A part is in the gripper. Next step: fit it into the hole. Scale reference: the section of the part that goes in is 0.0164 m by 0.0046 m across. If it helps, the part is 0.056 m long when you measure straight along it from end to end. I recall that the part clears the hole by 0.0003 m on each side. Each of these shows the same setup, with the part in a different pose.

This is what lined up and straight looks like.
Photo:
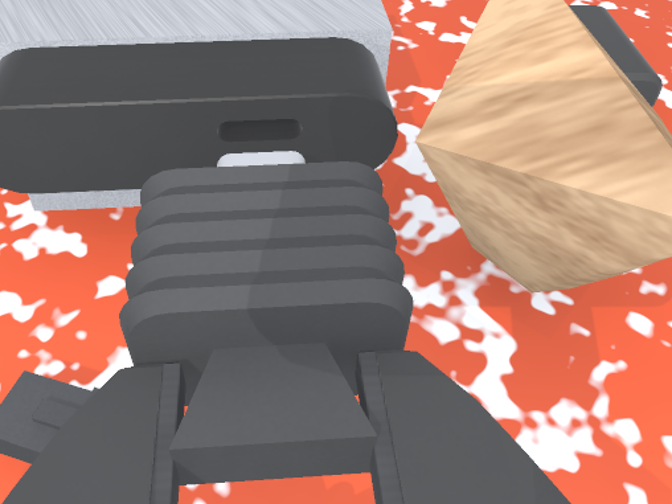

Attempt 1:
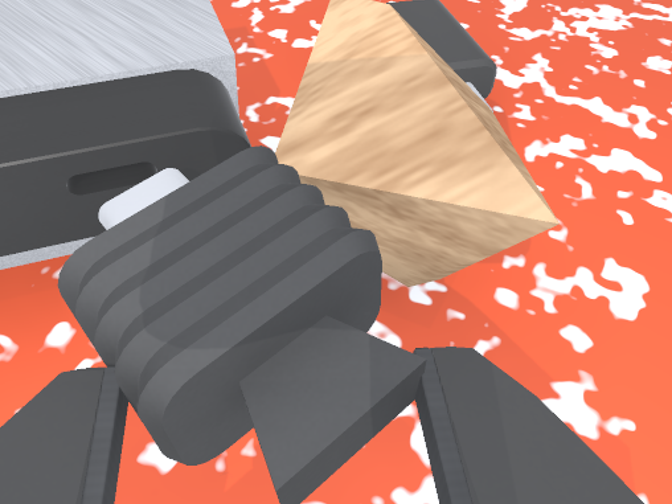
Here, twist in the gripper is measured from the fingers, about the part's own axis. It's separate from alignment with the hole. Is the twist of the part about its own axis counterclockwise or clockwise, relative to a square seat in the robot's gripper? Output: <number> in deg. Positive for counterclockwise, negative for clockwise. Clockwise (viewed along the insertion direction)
6
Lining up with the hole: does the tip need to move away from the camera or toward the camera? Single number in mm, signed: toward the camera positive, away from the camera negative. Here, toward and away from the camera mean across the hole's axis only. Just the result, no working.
-4
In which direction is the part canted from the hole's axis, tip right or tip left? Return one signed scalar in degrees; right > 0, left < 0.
-21
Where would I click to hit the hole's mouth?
x=112, y=178
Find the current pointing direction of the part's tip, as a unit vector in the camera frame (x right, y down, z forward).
[-0.62, -0.53, 0.58]

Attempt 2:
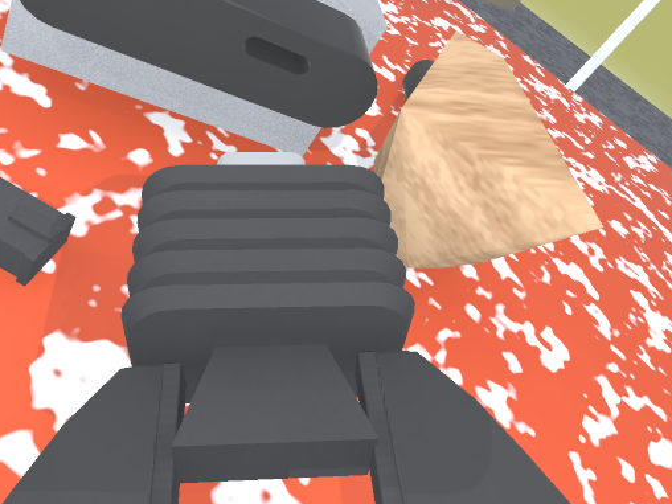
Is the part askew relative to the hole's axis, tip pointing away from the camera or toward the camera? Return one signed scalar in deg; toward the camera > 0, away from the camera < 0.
0
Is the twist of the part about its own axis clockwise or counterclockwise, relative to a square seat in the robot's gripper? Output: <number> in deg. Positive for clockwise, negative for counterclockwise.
3
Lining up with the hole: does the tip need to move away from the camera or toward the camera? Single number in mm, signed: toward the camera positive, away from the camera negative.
0
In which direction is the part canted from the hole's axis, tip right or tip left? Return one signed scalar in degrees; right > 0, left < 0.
0
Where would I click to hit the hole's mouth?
x=277, y=56
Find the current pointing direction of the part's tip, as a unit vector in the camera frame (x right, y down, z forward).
[-0.07, -0.67, 0.74]

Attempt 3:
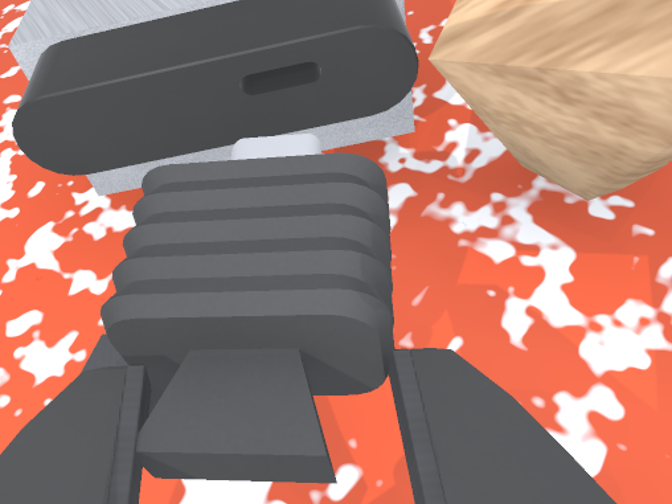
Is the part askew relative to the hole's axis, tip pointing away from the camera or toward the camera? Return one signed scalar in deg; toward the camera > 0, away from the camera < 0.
4
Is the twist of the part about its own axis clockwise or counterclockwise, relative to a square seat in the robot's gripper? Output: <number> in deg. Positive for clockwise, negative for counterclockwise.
-10
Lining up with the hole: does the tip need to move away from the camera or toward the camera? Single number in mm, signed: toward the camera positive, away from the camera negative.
1
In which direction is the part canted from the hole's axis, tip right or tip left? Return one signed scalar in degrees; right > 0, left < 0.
9
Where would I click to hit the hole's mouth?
x=280, y=78
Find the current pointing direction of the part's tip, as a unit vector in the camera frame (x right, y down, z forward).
[0.08, -0.74, 0.67]
